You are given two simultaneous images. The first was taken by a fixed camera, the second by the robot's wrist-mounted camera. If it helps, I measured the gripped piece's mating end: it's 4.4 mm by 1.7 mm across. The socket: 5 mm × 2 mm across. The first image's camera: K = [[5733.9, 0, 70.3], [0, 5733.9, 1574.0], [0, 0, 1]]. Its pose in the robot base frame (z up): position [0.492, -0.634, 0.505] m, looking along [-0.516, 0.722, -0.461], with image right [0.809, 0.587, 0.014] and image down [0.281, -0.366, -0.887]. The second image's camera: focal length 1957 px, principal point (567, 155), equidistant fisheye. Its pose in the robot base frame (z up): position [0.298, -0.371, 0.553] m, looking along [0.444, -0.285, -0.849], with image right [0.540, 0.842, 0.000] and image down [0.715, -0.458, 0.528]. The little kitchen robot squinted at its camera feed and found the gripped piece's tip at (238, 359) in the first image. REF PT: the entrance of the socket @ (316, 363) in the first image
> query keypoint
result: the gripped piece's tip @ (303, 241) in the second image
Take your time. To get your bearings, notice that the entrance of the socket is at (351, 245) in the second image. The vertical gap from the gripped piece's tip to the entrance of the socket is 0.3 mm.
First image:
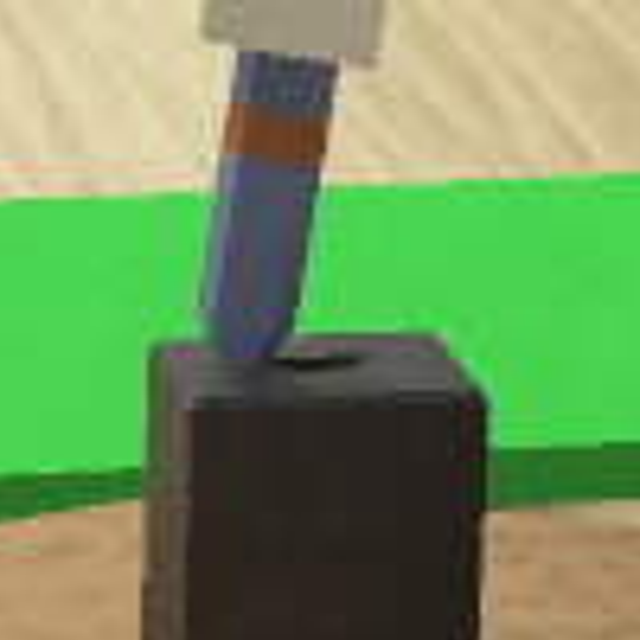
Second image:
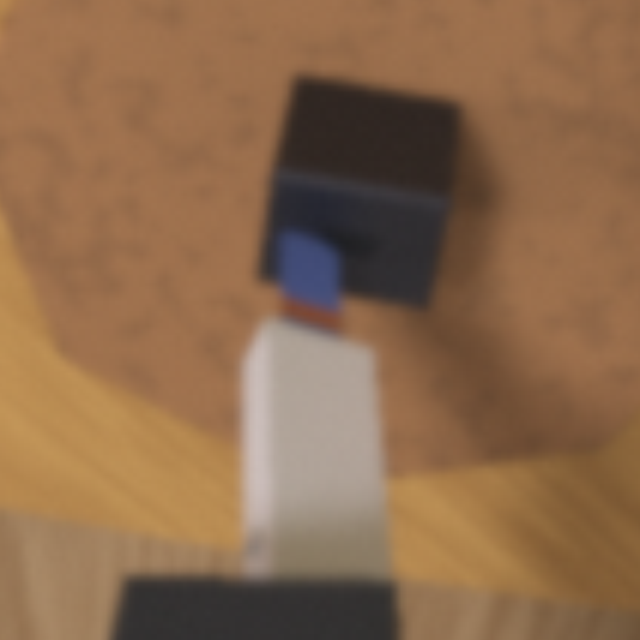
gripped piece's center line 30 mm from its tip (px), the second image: (316, 525)
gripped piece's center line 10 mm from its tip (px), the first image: (275, 130)
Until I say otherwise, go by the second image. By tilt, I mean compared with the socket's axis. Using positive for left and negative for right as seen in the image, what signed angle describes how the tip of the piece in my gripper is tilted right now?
8°
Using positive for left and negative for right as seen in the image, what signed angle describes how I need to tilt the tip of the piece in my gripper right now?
-8°
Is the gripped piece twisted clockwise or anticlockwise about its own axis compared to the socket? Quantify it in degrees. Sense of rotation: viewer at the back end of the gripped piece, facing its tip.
Can't tell exactly from this view: probably between 21° clockwise and 8° anticlockwise. I'd look again from closer, or from another side.
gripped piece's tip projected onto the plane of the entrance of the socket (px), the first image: (238, 366)
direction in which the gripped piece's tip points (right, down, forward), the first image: [-0.15, 0.89, 0.43]
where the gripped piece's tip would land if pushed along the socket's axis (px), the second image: (303, 238)
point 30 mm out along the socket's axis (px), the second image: (307, 523)
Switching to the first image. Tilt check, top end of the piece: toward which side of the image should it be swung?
Left
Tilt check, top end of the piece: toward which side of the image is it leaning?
Right
